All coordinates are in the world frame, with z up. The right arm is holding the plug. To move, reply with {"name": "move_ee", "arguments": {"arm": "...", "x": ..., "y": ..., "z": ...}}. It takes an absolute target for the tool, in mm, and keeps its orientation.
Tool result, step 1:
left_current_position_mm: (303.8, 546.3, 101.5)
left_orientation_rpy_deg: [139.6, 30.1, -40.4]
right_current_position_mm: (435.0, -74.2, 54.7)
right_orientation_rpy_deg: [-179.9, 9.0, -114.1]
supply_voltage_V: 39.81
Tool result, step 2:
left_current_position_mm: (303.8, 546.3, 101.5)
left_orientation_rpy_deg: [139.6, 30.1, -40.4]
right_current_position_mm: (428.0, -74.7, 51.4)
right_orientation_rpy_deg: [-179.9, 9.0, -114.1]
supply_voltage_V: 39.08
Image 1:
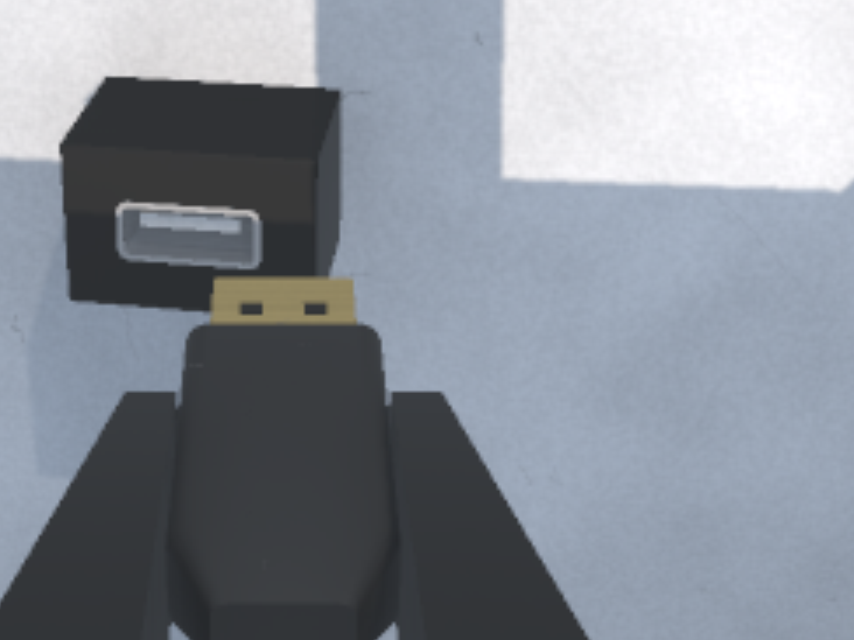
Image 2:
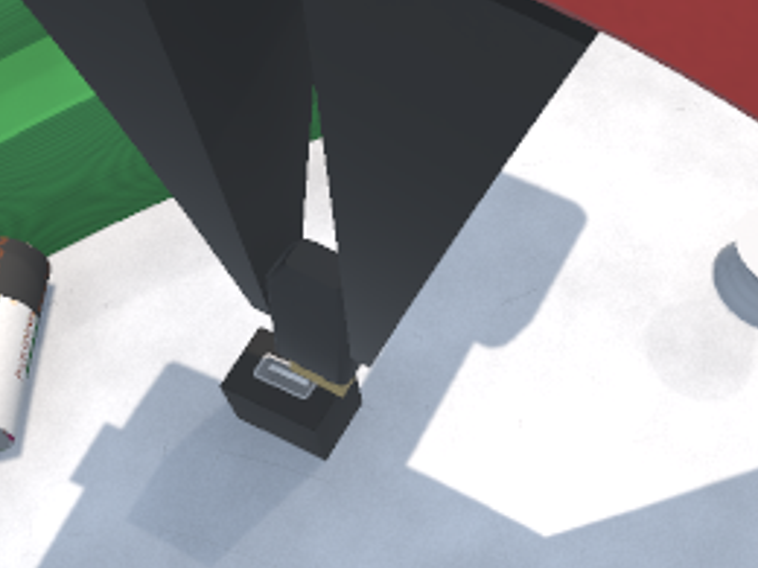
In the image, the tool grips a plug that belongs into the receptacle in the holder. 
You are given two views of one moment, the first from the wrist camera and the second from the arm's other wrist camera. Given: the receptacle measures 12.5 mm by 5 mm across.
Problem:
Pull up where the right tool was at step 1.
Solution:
(435.0, -74.2, 54.7)
